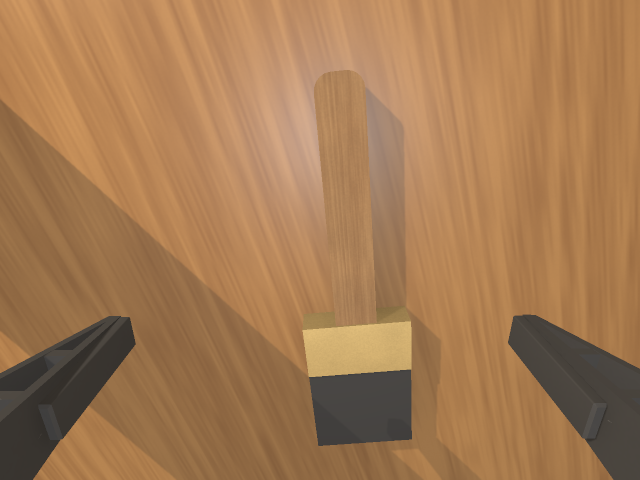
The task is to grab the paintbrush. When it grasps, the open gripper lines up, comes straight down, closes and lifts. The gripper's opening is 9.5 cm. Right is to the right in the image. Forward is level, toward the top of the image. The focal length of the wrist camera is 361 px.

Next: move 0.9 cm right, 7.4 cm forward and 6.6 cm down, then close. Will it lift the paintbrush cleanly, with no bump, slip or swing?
No.
